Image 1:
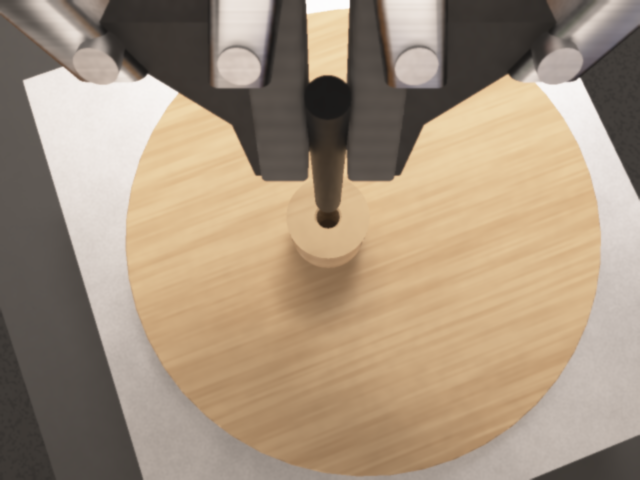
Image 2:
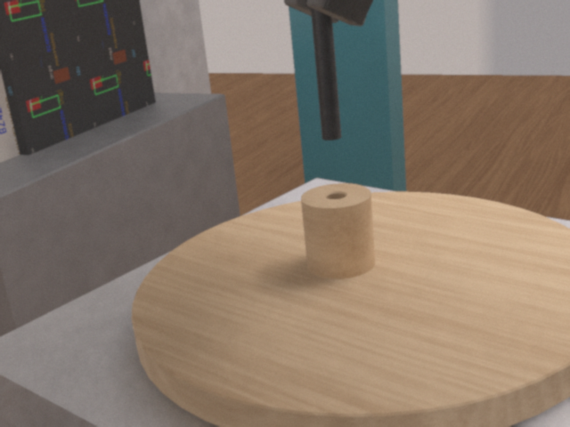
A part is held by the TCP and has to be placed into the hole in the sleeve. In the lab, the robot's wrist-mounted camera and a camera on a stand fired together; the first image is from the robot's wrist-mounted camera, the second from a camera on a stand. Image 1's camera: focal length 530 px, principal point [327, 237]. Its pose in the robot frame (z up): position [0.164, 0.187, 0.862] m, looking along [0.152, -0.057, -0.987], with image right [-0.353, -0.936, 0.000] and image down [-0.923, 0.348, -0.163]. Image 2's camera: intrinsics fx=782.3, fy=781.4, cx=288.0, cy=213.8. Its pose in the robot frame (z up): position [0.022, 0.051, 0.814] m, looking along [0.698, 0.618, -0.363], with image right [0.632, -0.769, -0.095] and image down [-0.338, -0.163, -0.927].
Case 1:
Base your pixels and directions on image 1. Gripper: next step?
It's lined up and straight, so slide it straight in.
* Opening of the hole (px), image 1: [328, 216]
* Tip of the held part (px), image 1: [328, 199]
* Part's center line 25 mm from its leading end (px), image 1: [327, 164]
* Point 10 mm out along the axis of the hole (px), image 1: [328, 207]
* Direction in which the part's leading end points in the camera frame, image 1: [0.00, 0.16, 0.99]
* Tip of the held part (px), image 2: [331, 137]
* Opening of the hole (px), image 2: [335, 195]
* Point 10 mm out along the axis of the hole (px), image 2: [333, 161]
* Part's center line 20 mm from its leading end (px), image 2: [325, 65]
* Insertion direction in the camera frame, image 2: [0.10, 0.93, 0.36]
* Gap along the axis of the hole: 16.9 mm
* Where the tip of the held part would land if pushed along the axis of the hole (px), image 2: [336, 195]
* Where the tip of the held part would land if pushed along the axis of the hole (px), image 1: [327, 216]
